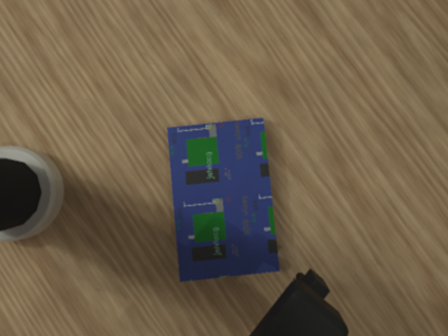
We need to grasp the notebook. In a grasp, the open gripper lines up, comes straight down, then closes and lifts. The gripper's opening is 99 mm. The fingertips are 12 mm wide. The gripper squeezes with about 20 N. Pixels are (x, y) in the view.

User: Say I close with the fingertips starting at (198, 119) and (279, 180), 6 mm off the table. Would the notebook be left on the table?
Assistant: Yes
